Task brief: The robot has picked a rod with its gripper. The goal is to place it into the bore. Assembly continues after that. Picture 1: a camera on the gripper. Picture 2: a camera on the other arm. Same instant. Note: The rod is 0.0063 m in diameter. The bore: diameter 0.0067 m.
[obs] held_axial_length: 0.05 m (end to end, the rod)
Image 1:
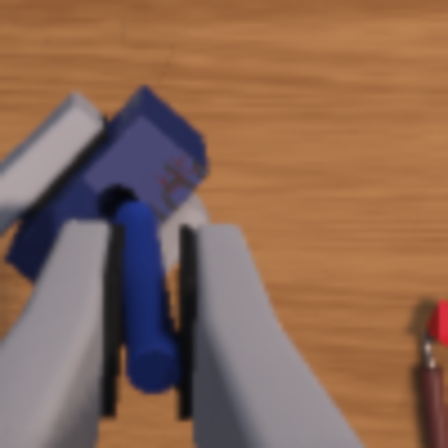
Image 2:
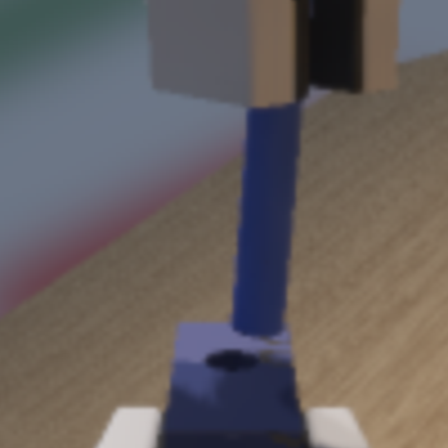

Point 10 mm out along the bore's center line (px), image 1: [114, 225]
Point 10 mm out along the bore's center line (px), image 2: [231, 281]
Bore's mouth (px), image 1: [117, 204]
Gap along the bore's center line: 3.6 mm
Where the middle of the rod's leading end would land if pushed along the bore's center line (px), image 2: [257, 357]
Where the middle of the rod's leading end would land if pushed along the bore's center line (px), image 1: [136, 212]
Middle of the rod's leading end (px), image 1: [135, 219]
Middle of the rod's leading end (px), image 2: [257, 329]
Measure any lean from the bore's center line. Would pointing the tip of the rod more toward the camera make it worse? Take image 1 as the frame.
Yes
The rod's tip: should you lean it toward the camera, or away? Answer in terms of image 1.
away
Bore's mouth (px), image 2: [231, 360]
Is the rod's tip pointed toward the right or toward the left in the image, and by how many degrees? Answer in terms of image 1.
Toward the left, 4°
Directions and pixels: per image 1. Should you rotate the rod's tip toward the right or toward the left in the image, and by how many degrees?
Toward the right, 4°
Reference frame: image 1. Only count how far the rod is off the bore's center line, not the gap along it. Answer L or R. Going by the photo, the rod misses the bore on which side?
R
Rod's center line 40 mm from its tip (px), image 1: [149, 334]
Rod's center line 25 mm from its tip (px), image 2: [274, 124]
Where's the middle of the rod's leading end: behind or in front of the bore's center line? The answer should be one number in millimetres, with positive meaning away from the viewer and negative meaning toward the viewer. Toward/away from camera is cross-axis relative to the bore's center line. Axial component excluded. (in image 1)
1.0
